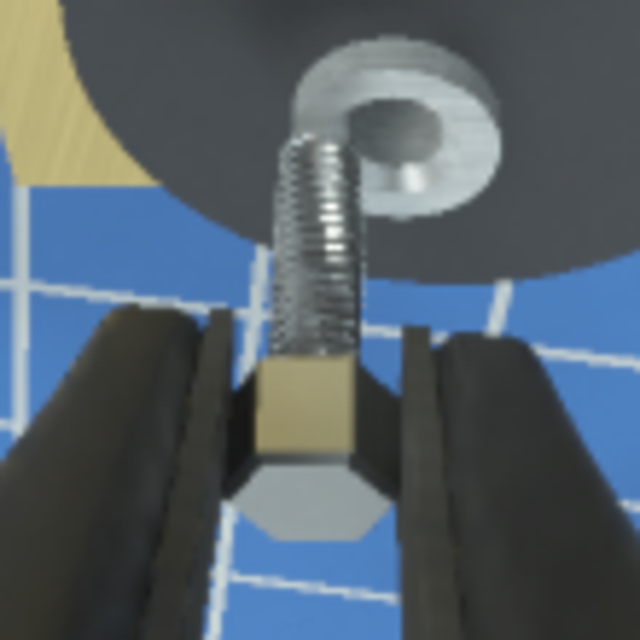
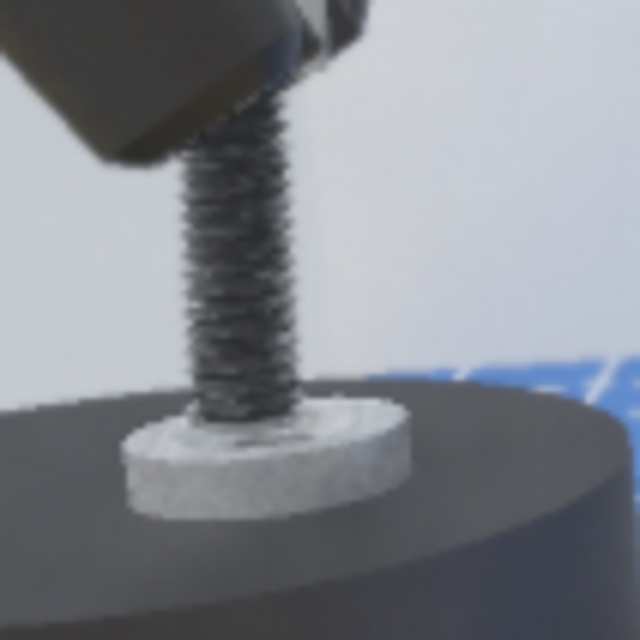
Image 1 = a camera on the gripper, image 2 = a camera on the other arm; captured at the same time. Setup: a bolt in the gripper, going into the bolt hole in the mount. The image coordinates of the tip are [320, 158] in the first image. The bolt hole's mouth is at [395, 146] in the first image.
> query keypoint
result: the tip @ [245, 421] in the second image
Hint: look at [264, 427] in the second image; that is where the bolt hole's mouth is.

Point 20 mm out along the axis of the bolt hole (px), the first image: [394, 416]
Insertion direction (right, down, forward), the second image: [0.11, 0.98, 0.14]
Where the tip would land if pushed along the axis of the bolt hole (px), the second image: [248, 449]
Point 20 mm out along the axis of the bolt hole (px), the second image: [221, 40]
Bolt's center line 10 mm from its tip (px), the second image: [236, 221]
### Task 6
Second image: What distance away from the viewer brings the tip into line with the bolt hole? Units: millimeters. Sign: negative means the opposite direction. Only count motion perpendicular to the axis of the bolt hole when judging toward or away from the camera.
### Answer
+5
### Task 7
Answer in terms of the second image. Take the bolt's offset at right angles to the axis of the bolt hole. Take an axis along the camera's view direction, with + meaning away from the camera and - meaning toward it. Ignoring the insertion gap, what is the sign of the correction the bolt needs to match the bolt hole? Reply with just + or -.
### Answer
+
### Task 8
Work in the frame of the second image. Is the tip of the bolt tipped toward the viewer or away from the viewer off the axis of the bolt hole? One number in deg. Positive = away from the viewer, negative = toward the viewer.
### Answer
-1
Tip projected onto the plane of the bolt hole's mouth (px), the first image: [321, 142]
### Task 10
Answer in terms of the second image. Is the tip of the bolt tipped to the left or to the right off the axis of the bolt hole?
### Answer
Left
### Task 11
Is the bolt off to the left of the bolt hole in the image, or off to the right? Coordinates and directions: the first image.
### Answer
It's off to the left.
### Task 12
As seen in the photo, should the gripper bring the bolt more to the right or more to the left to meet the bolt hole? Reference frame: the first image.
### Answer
It should bring it more to the right.
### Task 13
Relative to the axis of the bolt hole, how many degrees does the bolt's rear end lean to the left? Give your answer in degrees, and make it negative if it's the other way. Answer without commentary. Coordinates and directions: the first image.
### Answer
-1
